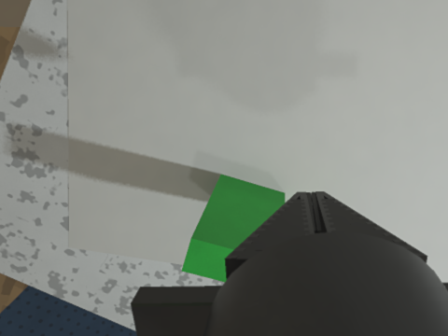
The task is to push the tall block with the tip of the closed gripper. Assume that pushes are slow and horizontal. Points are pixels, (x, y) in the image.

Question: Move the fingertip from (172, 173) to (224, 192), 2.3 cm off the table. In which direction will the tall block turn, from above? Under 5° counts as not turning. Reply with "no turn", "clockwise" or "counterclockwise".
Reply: clockwise
